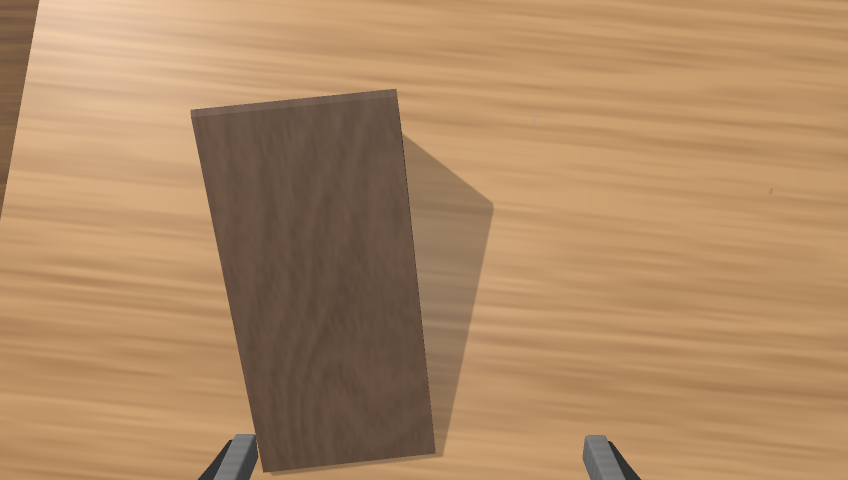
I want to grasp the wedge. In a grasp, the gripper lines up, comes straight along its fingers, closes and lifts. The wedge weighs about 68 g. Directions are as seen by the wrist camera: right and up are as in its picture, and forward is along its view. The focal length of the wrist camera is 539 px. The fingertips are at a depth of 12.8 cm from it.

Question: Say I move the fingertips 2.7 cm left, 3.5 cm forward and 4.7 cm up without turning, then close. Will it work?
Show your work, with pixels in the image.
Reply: Open fingertips: (204, 243) and (461, 245)
Their height above the table: 1.1 cm
Way in: clear.
The fingers overlap it by 1.6 cm from their tips.
Width at the pads: 5.3 cm
Once gripped, the pads press on it about 5° from head-on.
Weight: about 68 g
Center of mass: (324, 247)
The pads can hold that.
Answer: Yes.
